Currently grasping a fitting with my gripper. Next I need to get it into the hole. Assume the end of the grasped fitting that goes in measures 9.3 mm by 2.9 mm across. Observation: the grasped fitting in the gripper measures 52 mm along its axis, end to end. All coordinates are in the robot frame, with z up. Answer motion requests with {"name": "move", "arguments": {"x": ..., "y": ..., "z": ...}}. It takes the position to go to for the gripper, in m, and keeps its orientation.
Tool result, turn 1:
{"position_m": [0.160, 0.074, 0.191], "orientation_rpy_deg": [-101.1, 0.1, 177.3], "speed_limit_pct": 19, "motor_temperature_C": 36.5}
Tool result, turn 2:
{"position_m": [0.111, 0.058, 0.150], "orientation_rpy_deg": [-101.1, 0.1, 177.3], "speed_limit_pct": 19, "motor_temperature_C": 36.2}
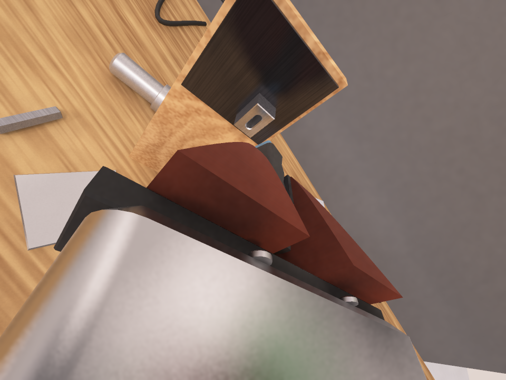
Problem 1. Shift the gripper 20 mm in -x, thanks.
{"name": "move", "arguments": {"x": 0.091, "y": 0.058, "z": 0.150}}
